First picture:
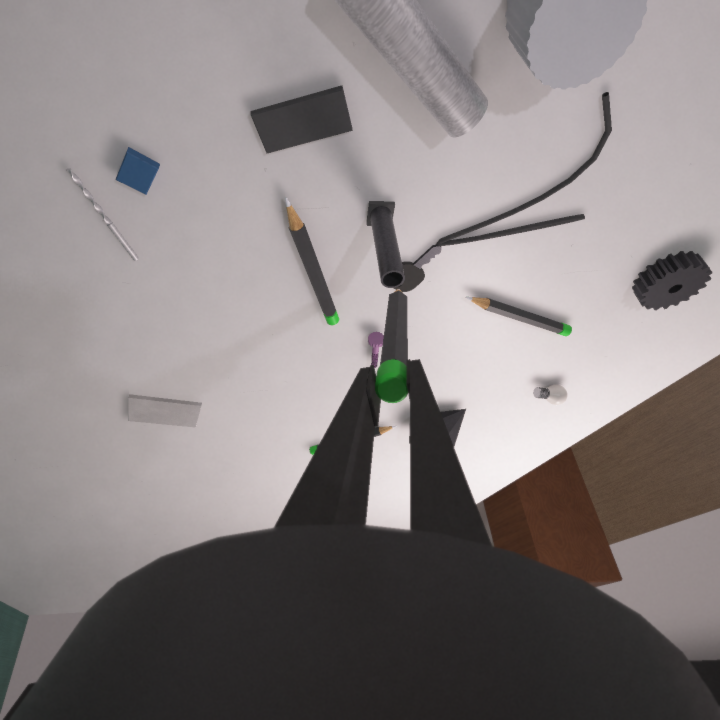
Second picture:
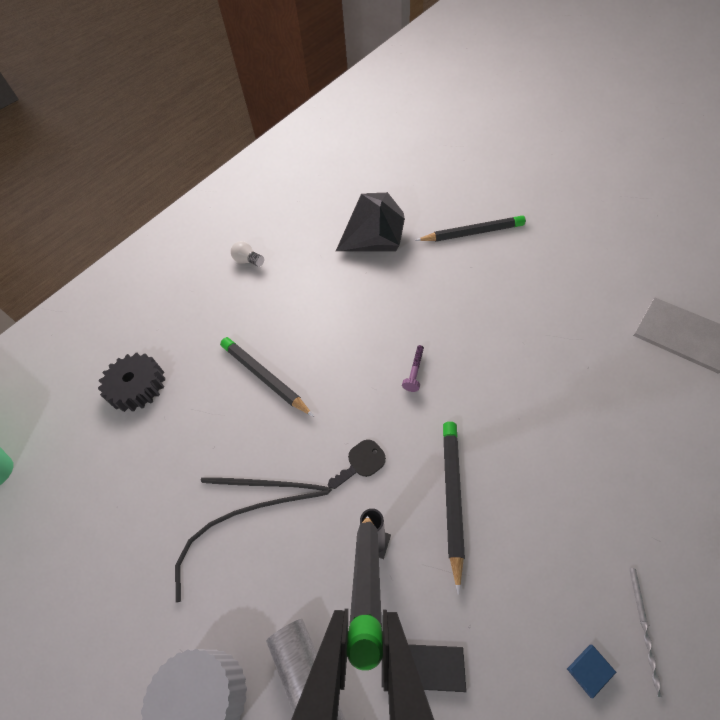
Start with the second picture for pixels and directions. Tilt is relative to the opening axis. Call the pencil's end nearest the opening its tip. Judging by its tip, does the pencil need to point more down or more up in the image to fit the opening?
down

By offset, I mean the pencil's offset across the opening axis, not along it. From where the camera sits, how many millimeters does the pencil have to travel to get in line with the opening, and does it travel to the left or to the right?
1.9 mm, to the right

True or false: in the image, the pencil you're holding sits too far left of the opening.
True

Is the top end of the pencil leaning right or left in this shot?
Right.
